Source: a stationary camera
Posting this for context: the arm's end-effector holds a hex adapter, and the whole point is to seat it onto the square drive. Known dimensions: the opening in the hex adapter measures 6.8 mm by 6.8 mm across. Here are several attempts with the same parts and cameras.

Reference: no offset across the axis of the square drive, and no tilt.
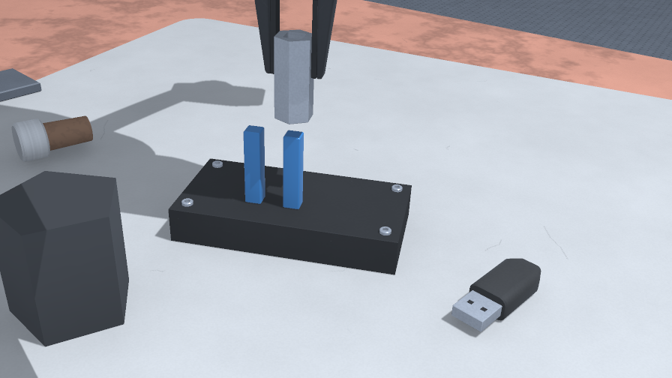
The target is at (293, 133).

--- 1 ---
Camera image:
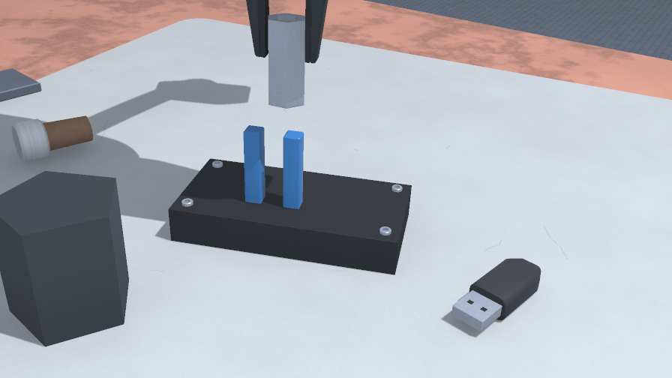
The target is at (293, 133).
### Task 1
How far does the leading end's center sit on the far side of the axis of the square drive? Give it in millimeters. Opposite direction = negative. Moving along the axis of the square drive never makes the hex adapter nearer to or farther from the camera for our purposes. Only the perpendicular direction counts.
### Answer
1

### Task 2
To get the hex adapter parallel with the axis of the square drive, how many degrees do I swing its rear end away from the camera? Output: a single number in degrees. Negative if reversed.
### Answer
-3

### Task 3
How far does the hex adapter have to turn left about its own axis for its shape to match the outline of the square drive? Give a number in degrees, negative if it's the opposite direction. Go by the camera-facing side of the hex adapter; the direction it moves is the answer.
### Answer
16

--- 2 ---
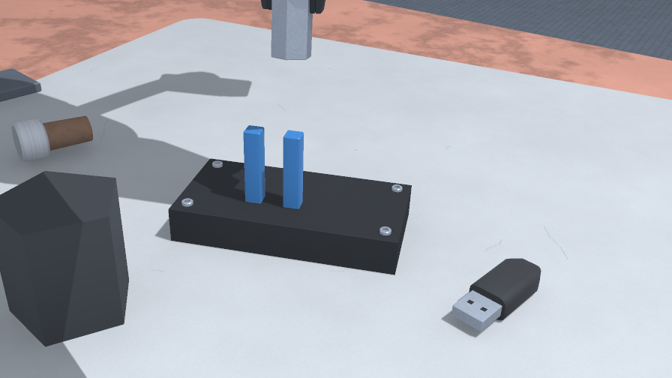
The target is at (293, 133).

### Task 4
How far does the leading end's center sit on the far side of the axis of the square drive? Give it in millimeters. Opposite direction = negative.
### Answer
2

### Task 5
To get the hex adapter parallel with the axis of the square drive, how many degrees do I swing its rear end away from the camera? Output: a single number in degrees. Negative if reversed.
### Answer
-10

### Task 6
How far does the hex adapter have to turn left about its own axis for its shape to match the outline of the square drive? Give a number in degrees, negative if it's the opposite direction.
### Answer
0

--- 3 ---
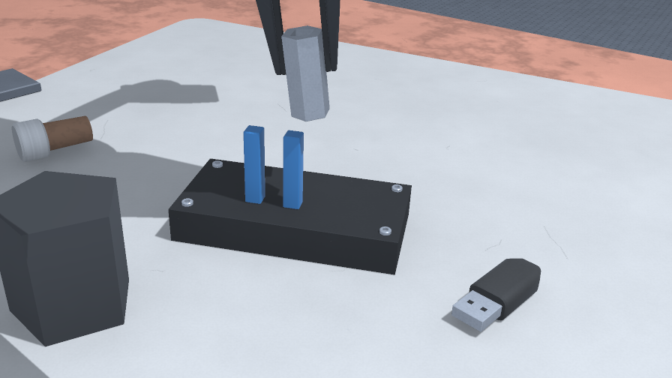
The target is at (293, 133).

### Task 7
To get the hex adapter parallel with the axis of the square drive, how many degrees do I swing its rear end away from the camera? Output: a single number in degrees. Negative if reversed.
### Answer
2

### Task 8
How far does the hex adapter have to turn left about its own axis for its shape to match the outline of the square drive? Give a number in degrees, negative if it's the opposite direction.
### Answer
-1

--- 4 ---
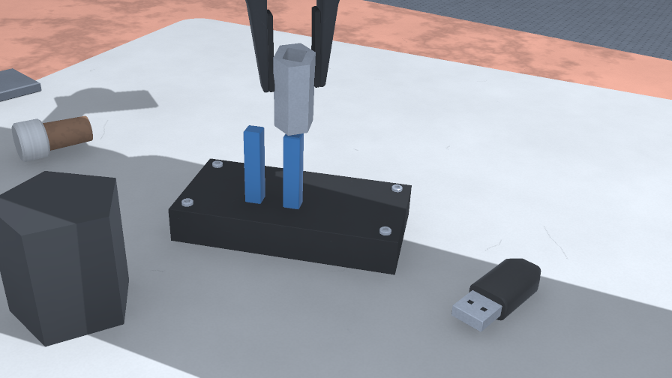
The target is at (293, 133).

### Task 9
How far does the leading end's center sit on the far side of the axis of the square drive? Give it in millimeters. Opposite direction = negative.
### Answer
0

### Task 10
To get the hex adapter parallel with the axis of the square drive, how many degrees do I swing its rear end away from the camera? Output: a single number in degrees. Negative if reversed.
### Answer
17

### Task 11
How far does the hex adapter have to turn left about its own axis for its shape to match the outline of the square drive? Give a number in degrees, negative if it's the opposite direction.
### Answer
-1

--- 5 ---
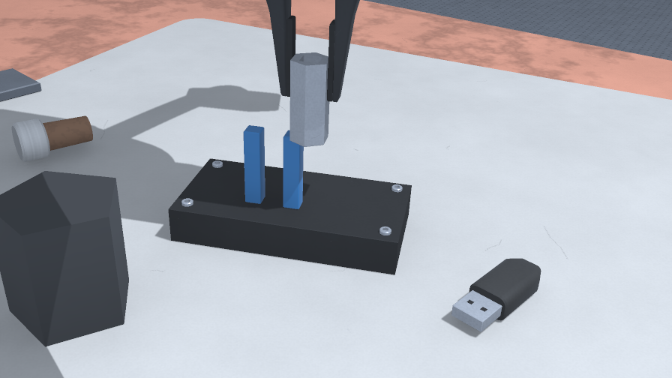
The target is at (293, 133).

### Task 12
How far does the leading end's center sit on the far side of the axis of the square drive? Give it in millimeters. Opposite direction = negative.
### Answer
-4

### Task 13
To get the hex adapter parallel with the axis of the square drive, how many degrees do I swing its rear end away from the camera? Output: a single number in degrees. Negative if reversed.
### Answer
0

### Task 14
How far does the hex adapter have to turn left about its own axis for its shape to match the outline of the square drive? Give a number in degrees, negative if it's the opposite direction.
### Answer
0

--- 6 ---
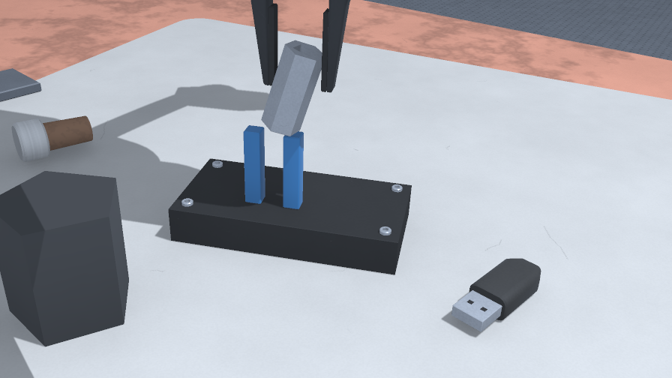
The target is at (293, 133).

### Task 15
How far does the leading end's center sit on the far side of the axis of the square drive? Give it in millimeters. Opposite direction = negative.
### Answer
-3

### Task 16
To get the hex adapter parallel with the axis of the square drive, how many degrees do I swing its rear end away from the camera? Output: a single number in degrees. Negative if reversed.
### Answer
4

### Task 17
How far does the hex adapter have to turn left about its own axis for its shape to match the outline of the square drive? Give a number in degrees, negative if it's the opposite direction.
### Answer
-15

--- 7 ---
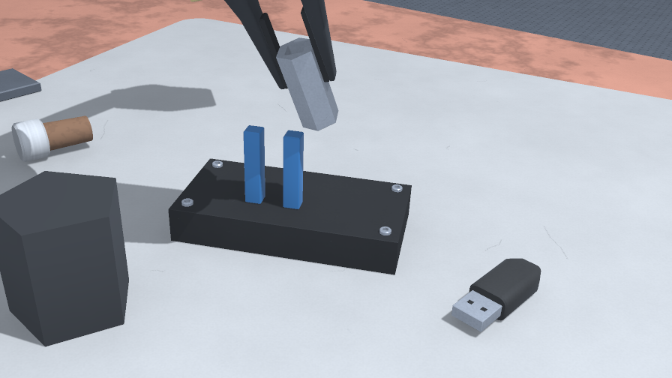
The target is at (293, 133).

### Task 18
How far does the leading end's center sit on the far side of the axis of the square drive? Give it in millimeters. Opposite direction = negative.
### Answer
1

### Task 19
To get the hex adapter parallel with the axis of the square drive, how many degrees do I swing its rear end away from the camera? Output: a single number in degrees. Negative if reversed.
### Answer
11

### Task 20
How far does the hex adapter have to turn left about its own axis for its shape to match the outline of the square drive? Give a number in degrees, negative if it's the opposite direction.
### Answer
2
